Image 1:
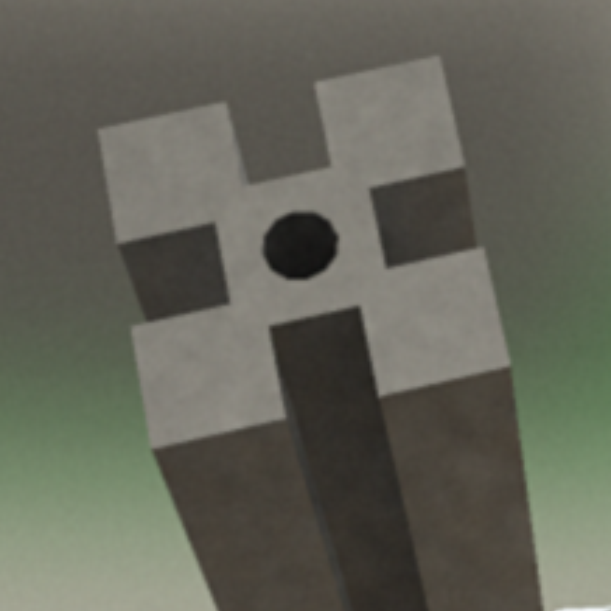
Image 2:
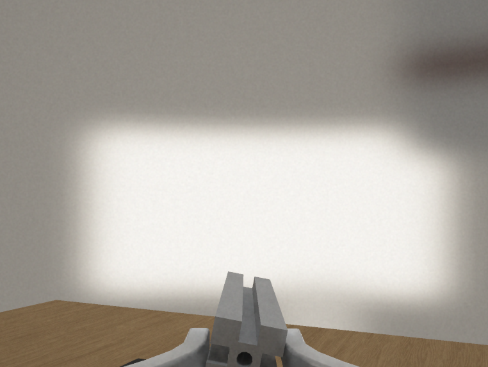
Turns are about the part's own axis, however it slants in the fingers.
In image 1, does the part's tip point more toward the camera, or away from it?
Toward
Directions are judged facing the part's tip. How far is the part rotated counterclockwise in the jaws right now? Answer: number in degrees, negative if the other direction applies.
10
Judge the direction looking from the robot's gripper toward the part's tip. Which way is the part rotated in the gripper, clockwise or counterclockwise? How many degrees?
Clockwise, 10 deg
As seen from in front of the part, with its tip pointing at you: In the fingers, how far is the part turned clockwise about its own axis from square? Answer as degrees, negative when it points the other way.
-10
